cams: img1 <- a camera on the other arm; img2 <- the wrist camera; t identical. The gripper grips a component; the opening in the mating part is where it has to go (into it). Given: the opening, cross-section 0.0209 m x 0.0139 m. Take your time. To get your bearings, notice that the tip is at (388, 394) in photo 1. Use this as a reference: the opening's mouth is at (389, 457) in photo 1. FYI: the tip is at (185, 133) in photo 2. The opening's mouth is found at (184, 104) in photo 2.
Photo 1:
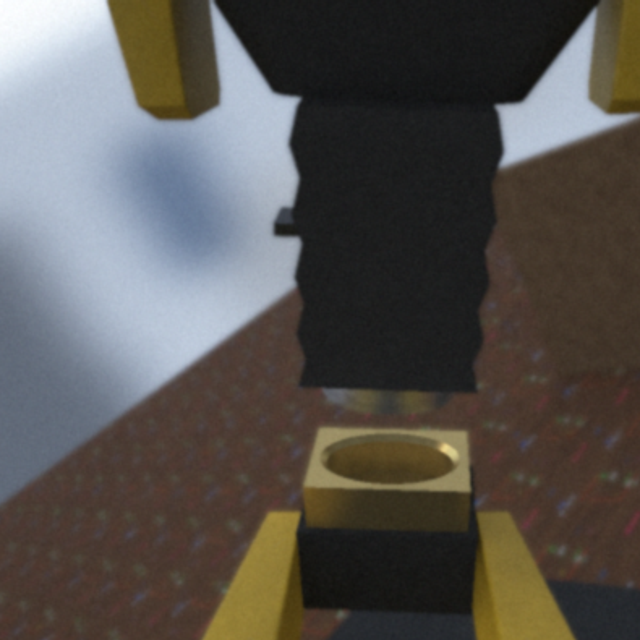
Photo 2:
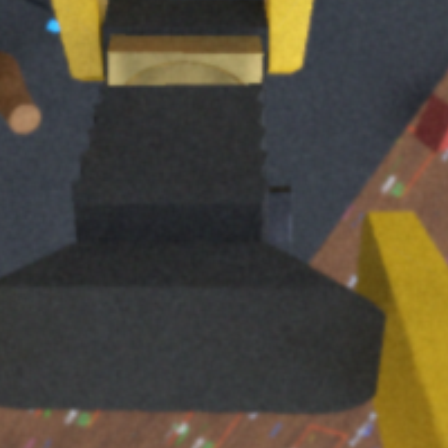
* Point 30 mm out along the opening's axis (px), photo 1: (389, 275)
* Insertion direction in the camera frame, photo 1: [0.00, 0.82, 0.57]
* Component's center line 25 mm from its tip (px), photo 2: (177, 211)
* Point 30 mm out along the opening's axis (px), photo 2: (182, 192)
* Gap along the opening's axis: 0.0114 m
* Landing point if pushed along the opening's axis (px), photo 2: (185, 103)
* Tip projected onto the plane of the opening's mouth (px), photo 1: (388, 457)
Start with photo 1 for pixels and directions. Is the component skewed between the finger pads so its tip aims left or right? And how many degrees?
3° left
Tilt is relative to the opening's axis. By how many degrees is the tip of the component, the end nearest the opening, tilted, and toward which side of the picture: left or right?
2° to the left
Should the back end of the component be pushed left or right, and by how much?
Left, 2°
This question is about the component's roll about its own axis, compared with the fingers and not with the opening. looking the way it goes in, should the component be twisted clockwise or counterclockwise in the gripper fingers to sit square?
clockwise
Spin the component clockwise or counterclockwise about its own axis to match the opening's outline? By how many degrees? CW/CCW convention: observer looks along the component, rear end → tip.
2° clockwise
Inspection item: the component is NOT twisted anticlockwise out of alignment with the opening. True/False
False
